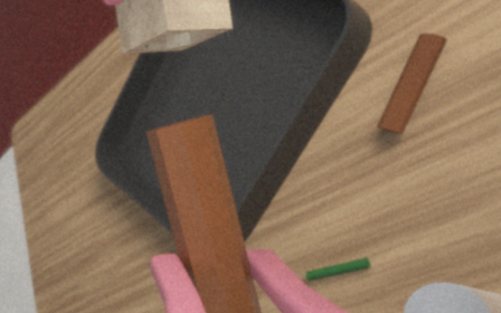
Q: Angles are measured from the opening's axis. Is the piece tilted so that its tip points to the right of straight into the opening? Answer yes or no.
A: no
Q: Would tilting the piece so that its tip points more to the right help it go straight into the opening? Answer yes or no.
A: yes
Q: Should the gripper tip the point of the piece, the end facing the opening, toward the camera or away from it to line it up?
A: Away from it
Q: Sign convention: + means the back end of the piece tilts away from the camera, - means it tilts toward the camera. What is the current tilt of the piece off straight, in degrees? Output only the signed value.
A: +5
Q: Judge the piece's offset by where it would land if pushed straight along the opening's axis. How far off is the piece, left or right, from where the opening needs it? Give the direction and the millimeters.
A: 1.7 mm left
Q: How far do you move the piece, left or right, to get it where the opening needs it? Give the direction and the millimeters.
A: 1.7 mm right
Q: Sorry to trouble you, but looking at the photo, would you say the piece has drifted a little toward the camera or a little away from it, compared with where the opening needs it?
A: toward
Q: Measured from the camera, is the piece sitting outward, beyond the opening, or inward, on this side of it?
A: Inward
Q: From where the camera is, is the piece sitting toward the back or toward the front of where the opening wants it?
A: front
